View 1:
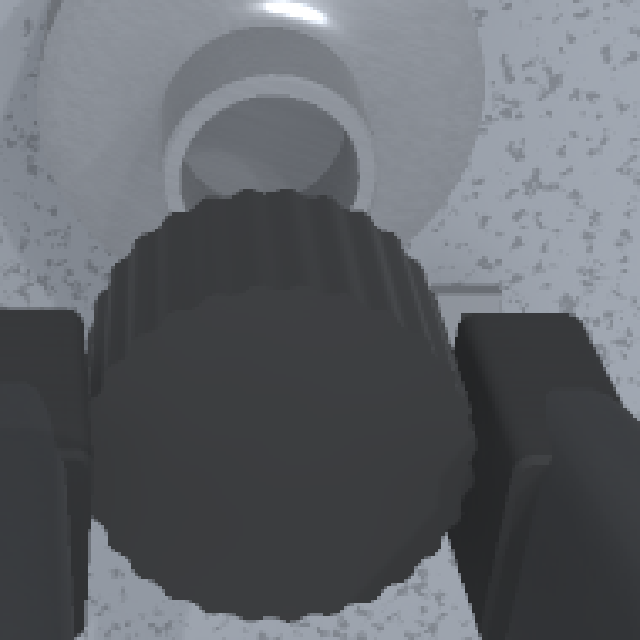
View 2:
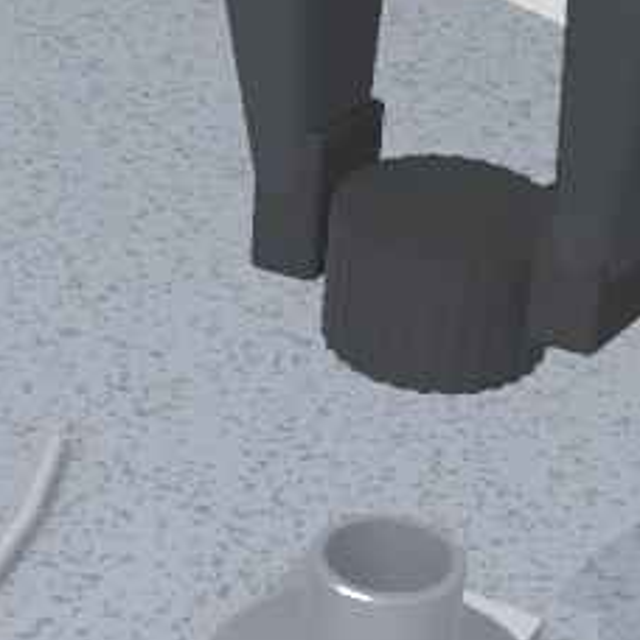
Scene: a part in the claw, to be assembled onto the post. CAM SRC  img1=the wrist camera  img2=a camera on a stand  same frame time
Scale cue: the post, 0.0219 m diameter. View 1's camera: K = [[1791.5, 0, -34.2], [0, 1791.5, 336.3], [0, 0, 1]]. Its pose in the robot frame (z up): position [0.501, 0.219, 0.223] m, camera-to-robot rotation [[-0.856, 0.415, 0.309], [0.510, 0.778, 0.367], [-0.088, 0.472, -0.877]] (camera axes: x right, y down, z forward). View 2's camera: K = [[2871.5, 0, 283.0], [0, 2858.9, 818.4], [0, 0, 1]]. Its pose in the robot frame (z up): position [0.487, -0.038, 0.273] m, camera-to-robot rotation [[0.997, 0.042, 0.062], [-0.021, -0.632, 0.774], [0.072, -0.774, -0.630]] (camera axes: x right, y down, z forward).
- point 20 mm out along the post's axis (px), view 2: (402,430)
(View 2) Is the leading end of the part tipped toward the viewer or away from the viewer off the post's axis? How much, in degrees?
1° away
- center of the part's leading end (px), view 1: (263,350)
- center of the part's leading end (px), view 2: (433,334)
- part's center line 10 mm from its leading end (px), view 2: (441,266)
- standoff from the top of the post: 35.2 mm
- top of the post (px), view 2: (388,555)
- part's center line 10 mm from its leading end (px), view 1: (269,408)
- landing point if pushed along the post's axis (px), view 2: (406,560)
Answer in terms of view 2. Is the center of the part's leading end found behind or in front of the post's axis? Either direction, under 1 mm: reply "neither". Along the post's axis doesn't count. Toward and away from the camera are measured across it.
neither
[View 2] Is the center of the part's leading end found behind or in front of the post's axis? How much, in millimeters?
0.5 mm in front
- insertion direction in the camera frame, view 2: [-0.07, 0.77, 0.63]
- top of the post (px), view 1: (269,179)
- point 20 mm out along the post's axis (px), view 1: (282,266)
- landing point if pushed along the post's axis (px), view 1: (243,183)
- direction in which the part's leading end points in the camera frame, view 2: [-0.07, 0.76, 0.65]
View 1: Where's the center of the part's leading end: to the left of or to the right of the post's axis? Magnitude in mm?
2.6 mm left
